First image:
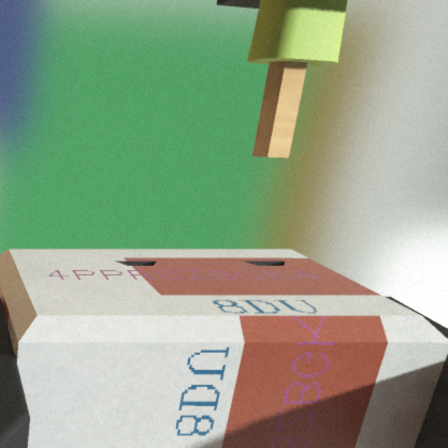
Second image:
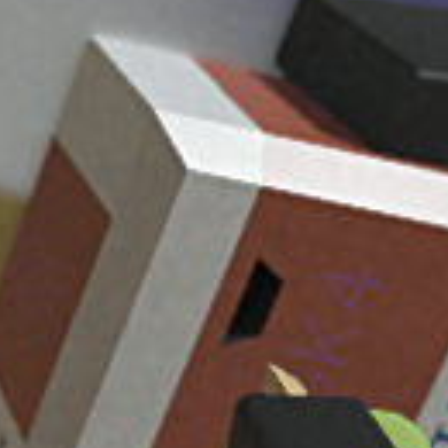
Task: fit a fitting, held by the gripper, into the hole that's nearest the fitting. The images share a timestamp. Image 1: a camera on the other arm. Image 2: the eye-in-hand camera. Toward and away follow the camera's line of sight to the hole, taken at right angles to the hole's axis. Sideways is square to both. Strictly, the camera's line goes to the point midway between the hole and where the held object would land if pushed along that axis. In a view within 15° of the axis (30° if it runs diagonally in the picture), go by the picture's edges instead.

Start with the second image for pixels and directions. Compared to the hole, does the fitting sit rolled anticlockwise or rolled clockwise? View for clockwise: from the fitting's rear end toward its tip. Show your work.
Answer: Across its tip, its midline runs from (258, 407) to (292, 408)
Matched to the hole, that would run from (259, 403) to (291, 411)
So it's rolled about 12° anticlockwise
So: Anticlockwise
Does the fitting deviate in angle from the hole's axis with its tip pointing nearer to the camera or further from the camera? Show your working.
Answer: If it were straight, the fitting would be seen about 35° from end-on
It's seen about 30° from end-on
Its rear end leans 35 - 30 = 5° nearer to the camera, so its tip points further from the camera
So: Further
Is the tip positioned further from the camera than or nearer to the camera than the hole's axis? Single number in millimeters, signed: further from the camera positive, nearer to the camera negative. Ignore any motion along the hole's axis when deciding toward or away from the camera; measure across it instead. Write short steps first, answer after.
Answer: The second image: tip at (275, 407), hole at (255, 305)
The first image: tip at (273, 157), hole at (267, 263)
Let g be the gap along the axis, d the offset away from the second image's camera, and s the offset to the right in the second image
s ≈ -2.3 mm
In the second image it looks 4.7 mm out along the axis: 0.54 g + 0.84 d + 0.02 s = 4.7
In the first image it looks 13.6 mm out along the axis: 0.97 g - 0.26 d - 0.03 s = 13.6
Solving: g = 13.2 mm, d = -2.8 mm
So: -2.8
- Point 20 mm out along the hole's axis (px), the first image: (302, 104)
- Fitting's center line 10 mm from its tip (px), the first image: (289, 74)
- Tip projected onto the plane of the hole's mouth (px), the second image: (193, 294)
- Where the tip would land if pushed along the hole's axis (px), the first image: (252, 255)
